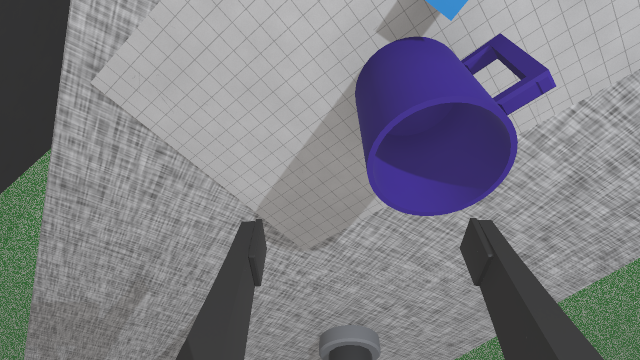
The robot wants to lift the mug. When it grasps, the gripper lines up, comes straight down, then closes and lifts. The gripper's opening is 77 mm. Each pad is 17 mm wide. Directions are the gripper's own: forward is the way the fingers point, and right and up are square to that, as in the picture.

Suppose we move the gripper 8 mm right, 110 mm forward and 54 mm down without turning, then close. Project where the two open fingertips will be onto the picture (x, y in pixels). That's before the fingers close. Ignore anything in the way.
(304, 172) and (410, 171)

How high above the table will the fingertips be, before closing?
56 mm

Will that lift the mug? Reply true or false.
false

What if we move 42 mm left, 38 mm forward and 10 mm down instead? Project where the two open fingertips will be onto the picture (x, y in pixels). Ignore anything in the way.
(191, 191) and (347, 190)

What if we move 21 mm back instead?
(256, 280) and (483, 279)
